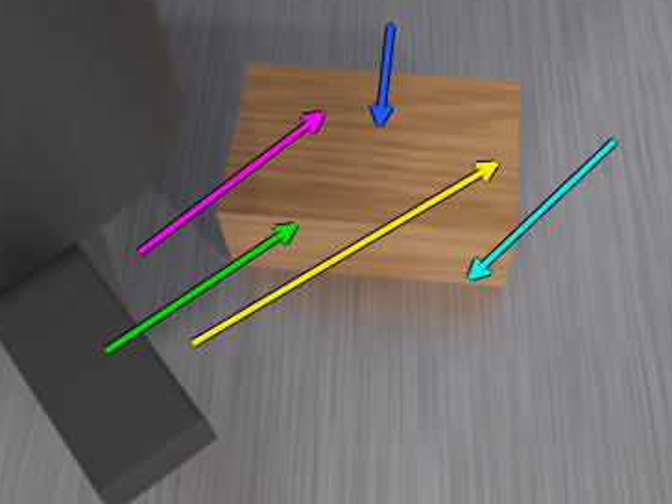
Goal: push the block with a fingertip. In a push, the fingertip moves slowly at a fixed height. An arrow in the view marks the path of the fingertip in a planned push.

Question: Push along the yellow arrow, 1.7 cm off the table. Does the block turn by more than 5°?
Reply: Yes.
